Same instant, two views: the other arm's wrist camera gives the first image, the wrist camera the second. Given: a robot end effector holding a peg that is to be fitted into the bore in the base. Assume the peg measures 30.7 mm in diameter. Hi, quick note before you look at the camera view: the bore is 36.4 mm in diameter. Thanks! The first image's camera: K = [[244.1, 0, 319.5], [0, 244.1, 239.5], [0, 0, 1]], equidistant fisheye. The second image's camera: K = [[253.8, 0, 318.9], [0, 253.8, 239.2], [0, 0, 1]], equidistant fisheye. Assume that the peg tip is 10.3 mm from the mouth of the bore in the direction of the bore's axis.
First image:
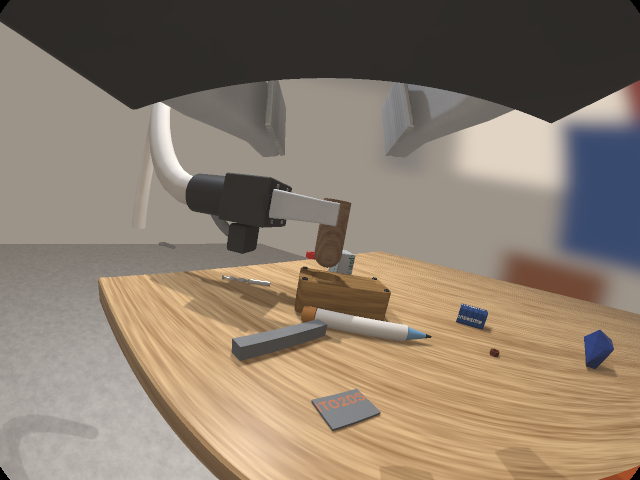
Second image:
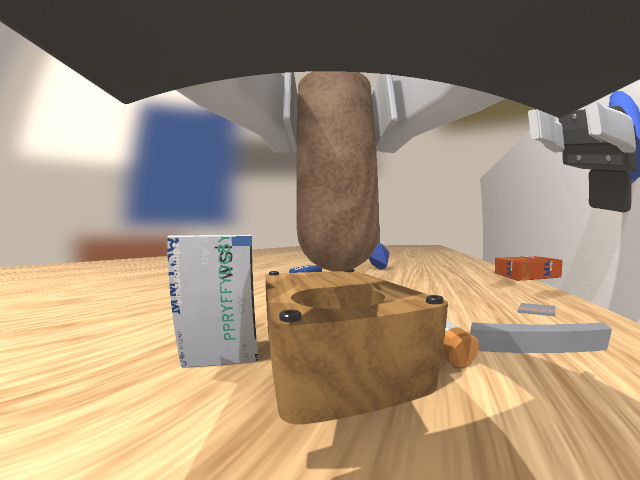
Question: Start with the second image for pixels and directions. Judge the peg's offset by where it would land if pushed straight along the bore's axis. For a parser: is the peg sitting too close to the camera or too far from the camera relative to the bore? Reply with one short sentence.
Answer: It is too close to the camera.
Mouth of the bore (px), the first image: [325, 276]
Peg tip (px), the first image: [325, 267]
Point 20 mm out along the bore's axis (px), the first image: [328, 259]
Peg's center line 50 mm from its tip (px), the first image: [333, 223]
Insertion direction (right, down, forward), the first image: [-0.18, 0.98, 0.10]
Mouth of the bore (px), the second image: [337, 296]
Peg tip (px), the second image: [338, 270]
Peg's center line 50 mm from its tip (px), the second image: [336, 141]
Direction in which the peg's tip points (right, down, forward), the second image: [0.01, 1.00, 0.01]
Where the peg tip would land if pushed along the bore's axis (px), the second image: [338, 297]
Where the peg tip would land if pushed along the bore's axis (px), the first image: [323, 275]
